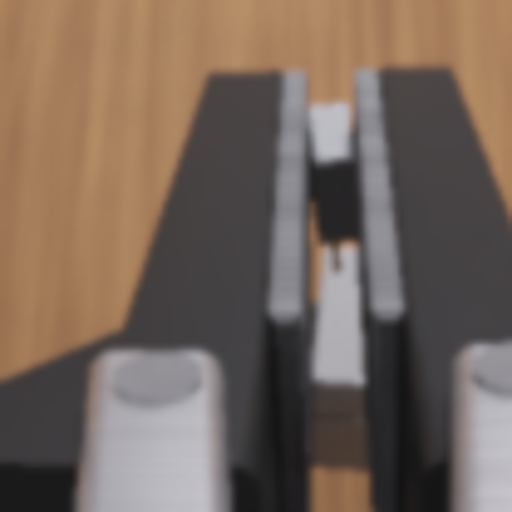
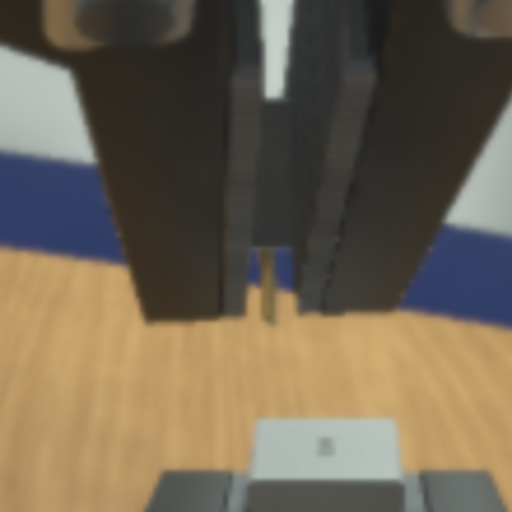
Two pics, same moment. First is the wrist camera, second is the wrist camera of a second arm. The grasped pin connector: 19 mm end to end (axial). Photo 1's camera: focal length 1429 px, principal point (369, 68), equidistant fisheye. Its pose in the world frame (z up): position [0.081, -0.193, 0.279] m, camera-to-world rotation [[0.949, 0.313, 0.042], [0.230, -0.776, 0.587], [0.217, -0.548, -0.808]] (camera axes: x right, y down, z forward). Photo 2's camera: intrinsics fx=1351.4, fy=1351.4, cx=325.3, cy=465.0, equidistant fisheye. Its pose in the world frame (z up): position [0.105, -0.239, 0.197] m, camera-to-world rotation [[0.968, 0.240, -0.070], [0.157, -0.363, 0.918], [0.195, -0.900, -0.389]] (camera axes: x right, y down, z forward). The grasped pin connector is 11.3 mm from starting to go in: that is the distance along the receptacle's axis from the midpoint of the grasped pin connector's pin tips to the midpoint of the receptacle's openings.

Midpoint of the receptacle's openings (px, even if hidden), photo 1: (382, 317)
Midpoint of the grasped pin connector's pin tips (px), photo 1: (334, 257)
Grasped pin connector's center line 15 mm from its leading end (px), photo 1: (332, 161)
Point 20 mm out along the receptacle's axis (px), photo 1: (389, 214)
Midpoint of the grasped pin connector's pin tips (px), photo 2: (269, 322)
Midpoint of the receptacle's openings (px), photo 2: (325, 446)
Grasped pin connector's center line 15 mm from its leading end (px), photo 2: (263, 146)
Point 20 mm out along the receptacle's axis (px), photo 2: (325, 221)
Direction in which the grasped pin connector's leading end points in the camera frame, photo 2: [0.02, 0.95, 0.31]
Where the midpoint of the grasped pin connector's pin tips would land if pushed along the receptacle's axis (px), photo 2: (271, 446)
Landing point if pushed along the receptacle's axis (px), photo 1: (334, 312)
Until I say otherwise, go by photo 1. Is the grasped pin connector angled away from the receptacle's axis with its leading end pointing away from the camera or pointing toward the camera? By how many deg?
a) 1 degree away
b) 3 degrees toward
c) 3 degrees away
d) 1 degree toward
b
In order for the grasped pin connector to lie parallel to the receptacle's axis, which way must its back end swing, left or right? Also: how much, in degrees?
Right, 1 degree
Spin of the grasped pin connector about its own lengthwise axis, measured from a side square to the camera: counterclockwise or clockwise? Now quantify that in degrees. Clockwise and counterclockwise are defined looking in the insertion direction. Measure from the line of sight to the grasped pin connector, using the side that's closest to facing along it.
Can't tell exactly from this view: probably between 25 degrees clockwise and 14 degrees counterclockwise. A closer look or another angle would help.
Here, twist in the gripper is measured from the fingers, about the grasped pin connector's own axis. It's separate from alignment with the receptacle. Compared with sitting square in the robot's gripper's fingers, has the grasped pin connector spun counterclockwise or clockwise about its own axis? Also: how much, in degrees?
Hard to tell from this view: probably between 18 degrees clockwise and 21 degrees counterclockwise. A closer look or another angle would help.
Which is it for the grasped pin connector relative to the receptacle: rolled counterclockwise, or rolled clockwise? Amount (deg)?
Hard to tell from this view: somewhere between 3 degrees counterclockwise and 42 degrees counterclockwise. I'd look again from closer, or from another side.
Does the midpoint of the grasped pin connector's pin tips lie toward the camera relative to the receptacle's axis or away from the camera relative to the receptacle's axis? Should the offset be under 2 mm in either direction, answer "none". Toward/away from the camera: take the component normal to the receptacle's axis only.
none
